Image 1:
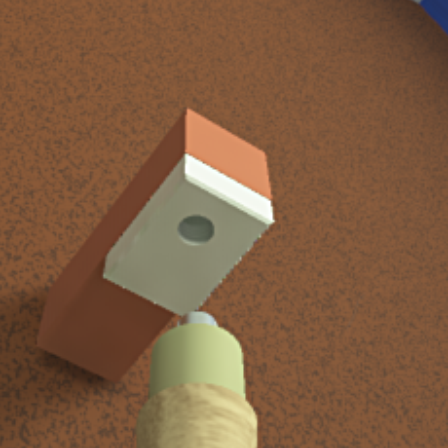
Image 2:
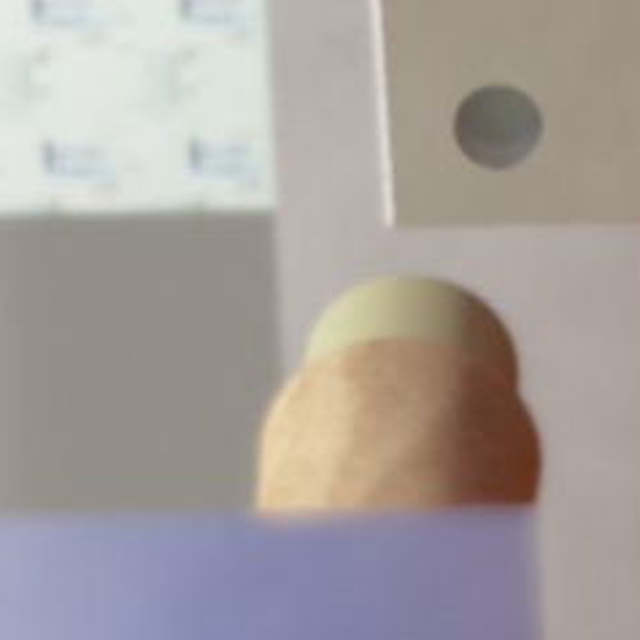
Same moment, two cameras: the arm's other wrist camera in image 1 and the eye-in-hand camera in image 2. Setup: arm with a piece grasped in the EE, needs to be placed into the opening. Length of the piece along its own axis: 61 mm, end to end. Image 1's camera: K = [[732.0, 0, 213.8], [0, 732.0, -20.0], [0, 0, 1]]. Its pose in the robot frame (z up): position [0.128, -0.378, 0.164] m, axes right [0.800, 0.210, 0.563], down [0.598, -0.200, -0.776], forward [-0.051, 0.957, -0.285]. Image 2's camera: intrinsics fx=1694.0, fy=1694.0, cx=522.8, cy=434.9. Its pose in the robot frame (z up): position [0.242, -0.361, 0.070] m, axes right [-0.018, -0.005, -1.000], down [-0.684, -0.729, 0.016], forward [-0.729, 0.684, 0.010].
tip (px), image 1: (196, 326)
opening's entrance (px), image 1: (196, 230)
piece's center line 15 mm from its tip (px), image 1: (196, 403)
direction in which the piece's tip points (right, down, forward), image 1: [-0.02, -0.36, 0.93]
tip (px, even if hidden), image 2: (418, 328)
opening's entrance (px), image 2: (498, 127)
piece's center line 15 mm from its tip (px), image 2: (406, 430)
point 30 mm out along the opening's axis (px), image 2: (493, 268)
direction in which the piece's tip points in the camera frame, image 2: [0.00, -0.51, 0.86]
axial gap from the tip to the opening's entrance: 32.8 mm
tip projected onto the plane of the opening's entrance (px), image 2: (437, 165)
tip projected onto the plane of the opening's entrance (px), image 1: (197, 205)
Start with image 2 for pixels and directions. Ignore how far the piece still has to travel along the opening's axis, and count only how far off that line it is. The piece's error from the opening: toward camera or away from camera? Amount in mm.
Away from camera, 4.1 mm.
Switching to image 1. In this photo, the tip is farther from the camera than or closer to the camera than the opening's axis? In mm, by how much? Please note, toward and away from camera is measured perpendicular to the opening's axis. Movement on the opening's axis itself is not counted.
6.7 mm closer
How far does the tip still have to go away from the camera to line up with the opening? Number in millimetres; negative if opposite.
+6.7
